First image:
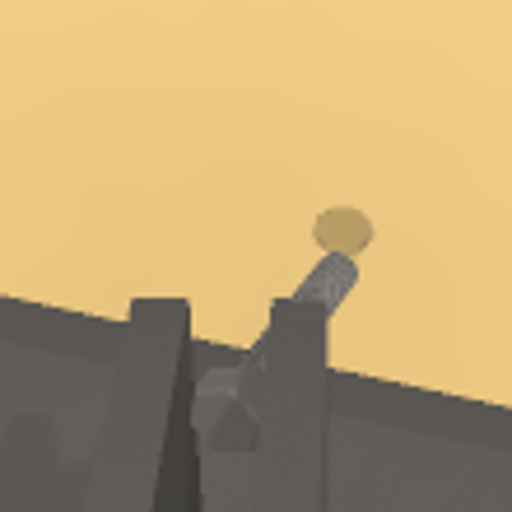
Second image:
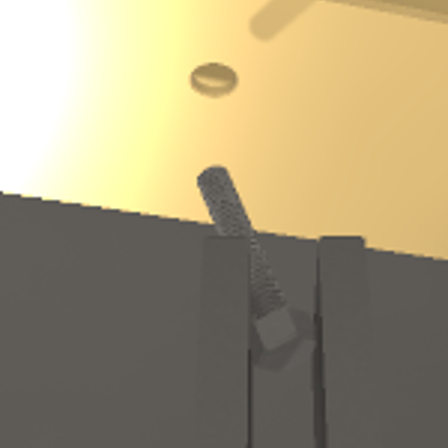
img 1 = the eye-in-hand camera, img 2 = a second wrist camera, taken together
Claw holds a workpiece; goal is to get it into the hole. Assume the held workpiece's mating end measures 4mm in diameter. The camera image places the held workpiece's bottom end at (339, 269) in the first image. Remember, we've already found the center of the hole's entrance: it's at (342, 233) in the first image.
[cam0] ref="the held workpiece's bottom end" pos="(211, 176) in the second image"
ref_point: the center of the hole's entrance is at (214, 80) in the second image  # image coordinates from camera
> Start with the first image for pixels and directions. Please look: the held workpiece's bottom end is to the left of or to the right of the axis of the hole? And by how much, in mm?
left, 0.2 mm

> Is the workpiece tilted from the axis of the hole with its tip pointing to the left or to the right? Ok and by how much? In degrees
right, 20°

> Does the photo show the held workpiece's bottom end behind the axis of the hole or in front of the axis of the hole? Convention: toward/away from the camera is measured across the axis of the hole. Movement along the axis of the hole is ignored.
in front

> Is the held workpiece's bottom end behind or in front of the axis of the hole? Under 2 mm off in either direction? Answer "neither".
in front
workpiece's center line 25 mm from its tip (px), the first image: (223, 422)
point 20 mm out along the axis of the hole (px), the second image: (207, 208)
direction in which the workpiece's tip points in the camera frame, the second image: [-0.35, -0.65, 0.68]
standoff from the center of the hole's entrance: 12.4 mm
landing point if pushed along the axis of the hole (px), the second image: (215, 100)
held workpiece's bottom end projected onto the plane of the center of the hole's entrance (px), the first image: (342, 202)
